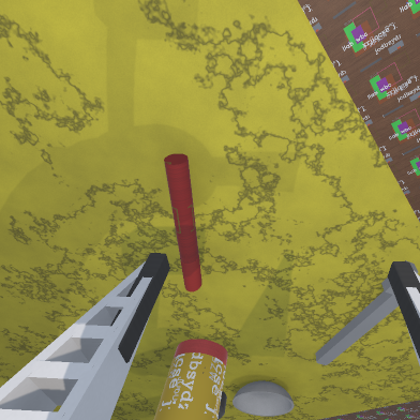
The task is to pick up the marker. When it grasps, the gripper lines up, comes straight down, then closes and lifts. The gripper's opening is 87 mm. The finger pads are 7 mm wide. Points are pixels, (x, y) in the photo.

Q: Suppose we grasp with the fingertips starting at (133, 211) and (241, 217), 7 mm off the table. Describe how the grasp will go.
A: It's held firmly, and lifts cleanly.
